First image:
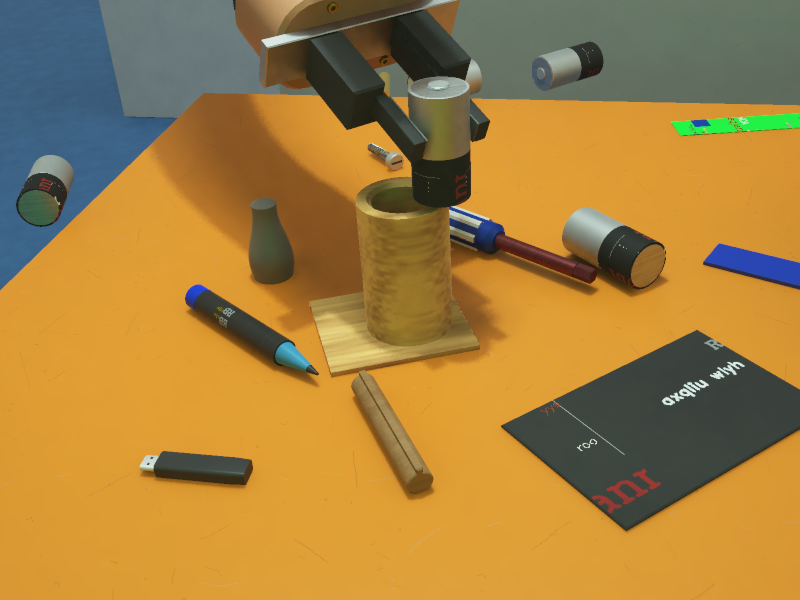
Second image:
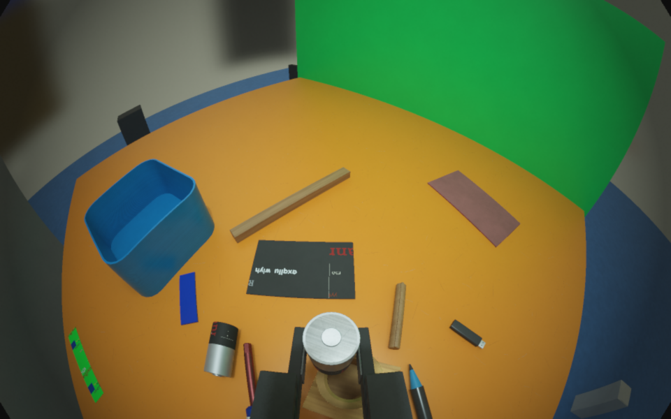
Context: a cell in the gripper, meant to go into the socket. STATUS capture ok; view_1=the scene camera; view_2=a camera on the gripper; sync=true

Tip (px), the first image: [441, 194]
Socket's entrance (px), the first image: [401, 196]
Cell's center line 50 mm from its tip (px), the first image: [438, 86]
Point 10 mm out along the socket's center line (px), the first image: [400, 176]
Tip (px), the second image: [331, 356]
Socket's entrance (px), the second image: [350, 378]
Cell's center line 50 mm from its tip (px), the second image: [331, 337]
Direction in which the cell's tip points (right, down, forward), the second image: [-0.01, 0.70, 0.71]
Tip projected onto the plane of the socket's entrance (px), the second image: [331, 356]
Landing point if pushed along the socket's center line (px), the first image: [442, 200]

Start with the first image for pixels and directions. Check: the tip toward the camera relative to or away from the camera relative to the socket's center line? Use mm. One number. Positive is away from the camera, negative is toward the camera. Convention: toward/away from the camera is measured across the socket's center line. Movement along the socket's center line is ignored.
-6.2

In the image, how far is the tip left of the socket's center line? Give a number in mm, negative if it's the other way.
-18.0

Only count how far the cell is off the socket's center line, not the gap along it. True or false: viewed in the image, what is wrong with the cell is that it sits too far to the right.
True

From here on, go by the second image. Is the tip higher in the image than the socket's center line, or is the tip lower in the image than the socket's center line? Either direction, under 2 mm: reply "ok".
Higher
